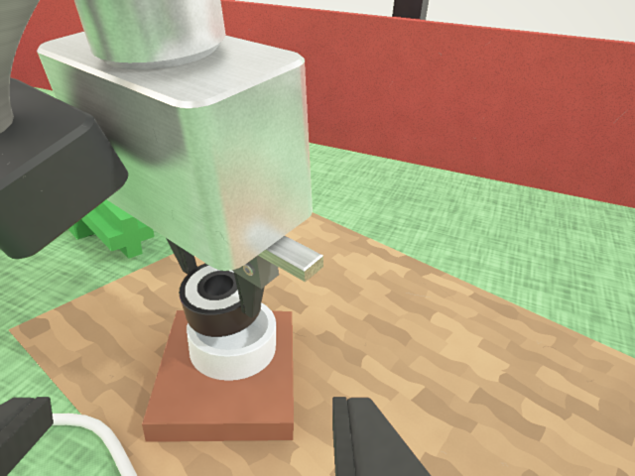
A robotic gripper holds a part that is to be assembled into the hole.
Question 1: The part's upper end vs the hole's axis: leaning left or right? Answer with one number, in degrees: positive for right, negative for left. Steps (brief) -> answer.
Lower end at (223, 307)
10 mm back along its center line: (220, 292)
If it were straight, that would be at (222, 290)
The difference has a component of 2.6 px left
At about 2.25 px/mm, that's 2.6 / 2.25 = 1.2 mm
Its upper end leans asin(1.2 / 10) = 7° that way, so its lower end points right
Final answer: -7

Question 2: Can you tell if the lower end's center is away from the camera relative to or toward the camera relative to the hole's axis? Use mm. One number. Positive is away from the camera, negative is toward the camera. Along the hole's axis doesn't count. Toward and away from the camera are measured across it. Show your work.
Lower end at (223, 307), hole at (231, 323)
Gap along the axis ≈ 12.7 mm
Pushed straight in, it lands at (225, 327)
Its miss has a component of 3.8 px toward the camera
Scale that way ≈ 1.4 px/mm
Offset = 3.8 / 1.4 = 2.7 mm
Final answer: -2.7

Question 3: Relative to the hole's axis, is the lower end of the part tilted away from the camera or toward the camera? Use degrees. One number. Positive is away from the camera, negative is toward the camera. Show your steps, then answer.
Lower end at (223, 307)
10 mm back along its center line: (220, 292)
If it were straight, that would be at (222, 290)
The difference has a component of 1.5 px toward the camera
At about 1.36 px/mm, that's 1.5 / 1.36 = 1.1 mm
Its upper end leans asin(1.1 / 10) = 6° that way, so its lower end points away from the camera
Final answer: 6

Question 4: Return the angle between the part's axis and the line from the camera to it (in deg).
44

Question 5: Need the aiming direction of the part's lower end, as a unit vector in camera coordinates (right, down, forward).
[0.04, 0.78, 0.63]

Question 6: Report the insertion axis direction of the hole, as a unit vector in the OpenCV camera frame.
[-0.05, 0.85, 0.52]

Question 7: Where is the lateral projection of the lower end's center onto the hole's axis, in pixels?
(230, 303)

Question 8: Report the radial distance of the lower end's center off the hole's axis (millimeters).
4.3
